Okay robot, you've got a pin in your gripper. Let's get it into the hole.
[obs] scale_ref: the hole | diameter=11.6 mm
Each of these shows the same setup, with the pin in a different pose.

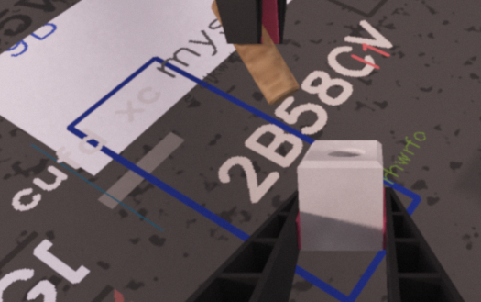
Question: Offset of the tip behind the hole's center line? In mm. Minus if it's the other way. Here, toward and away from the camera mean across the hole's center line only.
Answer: 8

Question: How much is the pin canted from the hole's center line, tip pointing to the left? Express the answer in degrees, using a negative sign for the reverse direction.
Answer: -29

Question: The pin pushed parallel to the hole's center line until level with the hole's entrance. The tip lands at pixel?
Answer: [288, 148]

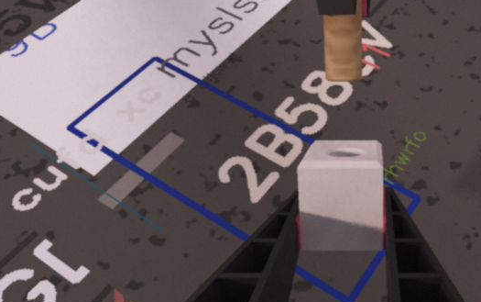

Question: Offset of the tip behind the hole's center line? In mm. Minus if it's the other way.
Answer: 0

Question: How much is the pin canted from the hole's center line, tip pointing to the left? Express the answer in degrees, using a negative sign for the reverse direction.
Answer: 0

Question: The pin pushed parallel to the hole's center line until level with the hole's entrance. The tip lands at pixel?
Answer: [345, 152]

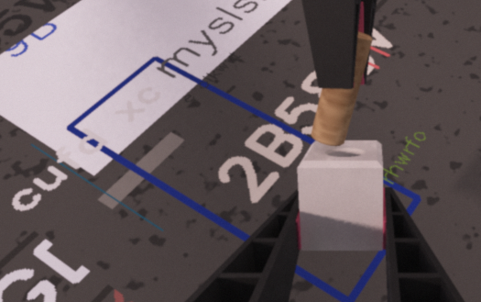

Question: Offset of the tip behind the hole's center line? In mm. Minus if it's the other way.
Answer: 5

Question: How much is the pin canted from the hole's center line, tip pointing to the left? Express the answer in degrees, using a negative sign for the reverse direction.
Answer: 16

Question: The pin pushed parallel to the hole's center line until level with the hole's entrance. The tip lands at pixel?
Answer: [327, 149]

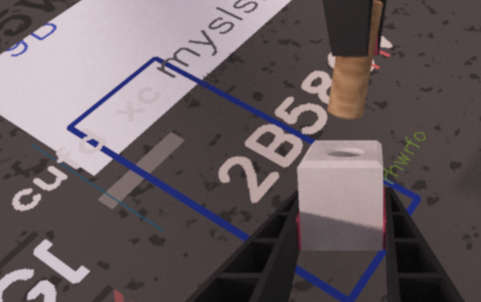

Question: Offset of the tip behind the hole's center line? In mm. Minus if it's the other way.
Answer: 2

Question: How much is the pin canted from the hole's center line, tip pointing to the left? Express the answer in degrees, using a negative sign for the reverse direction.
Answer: 10

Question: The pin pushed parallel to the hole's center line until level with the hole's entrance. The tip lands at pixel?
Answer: [345, 150]

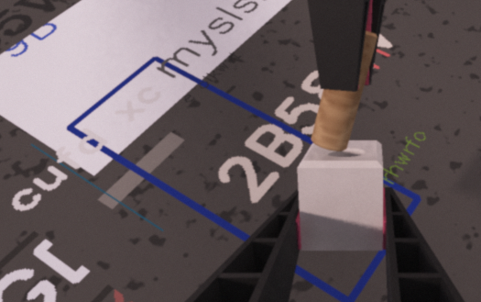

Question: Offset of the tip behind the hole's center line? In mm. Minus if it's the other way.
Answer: -6

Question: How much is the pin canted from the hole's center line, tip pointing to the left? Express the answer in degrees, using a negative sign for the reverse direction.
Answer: 16

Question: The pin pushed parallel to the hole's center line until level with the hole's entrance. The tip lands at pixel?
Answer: [328, 157]

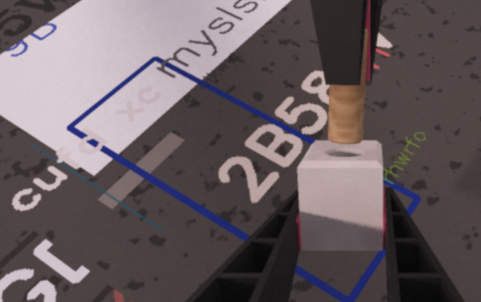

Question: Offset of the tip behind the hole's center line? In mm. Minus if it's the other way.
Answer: 3

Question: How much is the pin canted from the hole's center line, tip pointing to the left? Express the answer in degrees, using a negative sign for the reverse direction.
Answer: 3

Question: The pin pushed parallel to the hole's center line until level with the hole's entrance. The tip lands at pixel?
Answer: [345, 150]

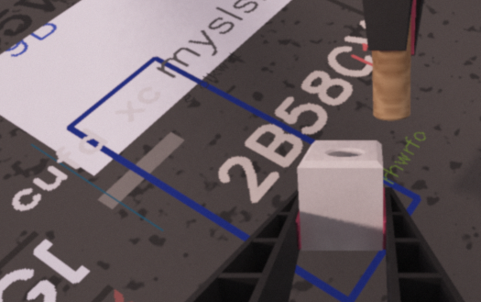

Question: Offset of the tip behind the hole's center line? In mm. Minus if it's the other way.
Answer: -4

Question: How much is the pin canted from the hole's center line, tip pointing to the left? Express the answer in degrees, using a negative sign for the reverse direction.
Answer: -1

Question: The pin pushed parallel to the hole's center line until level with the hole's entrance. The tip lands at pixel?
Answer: [391, 154]

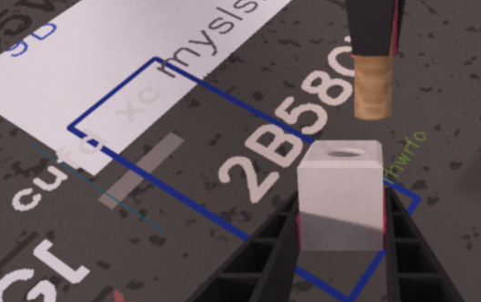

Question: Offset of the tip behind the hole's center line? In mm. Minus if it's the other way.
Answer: -2

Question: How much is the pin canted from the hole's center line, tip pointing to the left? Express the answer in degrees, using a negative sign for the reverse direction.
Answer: 1

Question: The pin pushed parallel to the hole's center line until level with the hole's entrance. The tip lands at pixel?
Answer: [372, 153]
